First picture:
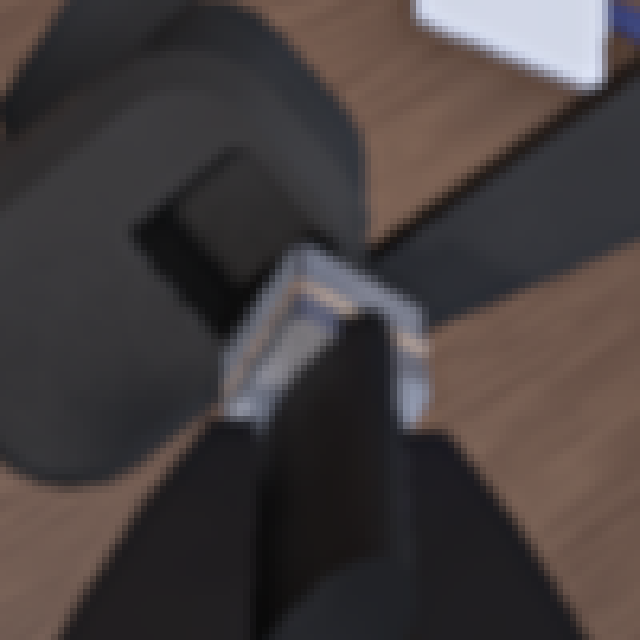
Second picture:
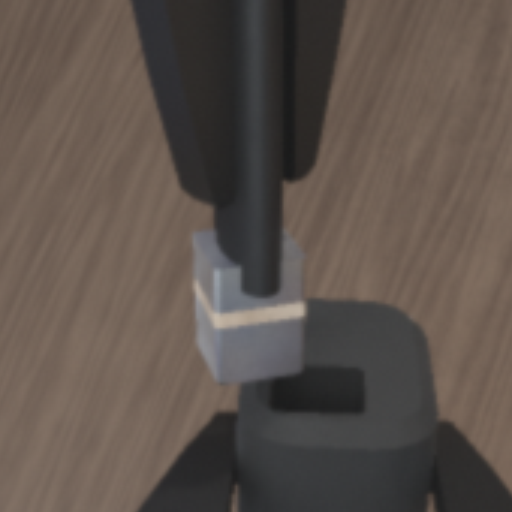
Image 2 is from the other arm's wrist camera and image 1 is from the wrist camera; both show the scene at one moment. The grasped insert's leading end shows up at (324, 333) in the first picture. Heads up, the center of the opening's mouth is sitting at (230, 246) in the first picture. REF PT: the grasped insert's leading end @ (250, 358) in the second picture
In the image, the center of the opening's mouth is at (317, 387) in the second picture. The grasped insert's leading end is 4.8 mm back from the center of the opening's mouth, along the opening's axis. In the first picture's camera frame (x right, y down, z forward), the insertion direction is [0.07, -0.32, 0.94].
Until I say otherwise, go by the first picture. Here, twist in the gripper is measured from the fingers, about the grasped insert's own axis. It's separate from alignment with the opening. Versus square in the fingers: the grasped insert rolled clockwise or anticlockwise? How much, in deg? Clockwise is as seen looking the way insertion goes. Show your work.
Across its leading end, its midline runs from (264, 299) to (383, 366)
Square in the fingers, that would run from (254, 328) to (393, 337)
So it's rolled about 27° clockwise
Answer: clockwise, 27°
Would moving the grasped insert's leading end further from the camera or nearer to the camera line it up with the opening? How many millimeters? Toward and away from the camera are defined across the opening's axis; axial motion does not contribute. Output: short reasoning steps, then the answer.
The first picture: leading end at (324, 333), opening at (230, 246)
The second picture: leading end at (250, 358), opening at (317, 387)
Let g be the gap along the axis, d the offset away from the first picture's camera, and s the offset to the right in the first picture
s ≈ 7.3 mm
In the first picture it looks 4.9 mm out along the axis: 0.32 g + 0.94 d - 0.06 s = 4.9
In the second picture it looks 2.9 mm out along the axis: 0.85 g + 0.37 d - 0.37 s = 2.9
Solving: g = 4.8 mm, d = 4.0 mm
Answer: nearer, 4.0 mm
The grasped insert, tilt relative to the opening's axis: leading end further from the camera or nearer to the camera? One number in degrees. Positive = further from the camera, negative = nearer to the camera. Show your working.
If it were straight, the grasped insert would be seen about 21° from end-on
It's seen about 22° from end-on
Its back end leans 22 - 21 = 1° further from the camera, so its leading end points nearer to the camera
Answer: -1
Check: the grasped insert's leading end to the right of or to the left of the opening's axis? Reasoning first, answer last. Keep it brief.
Leading end at (324, 333), opening at (230, 246)
Gap along the axis ≈ 4.8 mm
Pushed straight in, it lands at (325, 309)
Its miss has a component of 101.1 px to the right
Scale that way ≈ 13.88 px/mm
Offset = 101.1 / 13.88 = 7.3 mm
Answer: right
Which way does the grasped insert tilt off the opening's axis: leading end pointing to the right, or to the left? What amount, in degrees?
left, 1°
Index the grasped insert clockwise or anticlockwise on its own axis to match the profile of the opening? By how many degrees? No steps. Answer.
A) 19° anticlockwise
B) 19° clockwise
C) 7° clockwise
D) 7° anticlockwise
B
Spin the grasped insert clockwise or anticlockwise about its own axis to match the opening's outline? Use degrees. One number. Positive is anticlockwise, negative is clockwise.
-19
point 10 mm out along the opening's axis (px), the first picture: (222, 293)
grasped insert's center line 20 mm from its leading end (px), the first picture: (324, 452)
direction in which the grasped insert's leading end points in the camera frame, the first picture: [0.05, -0.34, 0.94]
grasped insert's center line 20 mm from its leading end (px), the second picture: (247, 197)
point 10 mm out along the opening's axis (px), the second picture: (321, 313)
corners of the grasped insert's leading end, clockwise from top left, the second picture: (198, 345), (278, 333), (303, 372), (219, 386)
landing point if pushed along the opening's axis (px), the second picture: (249, 394)
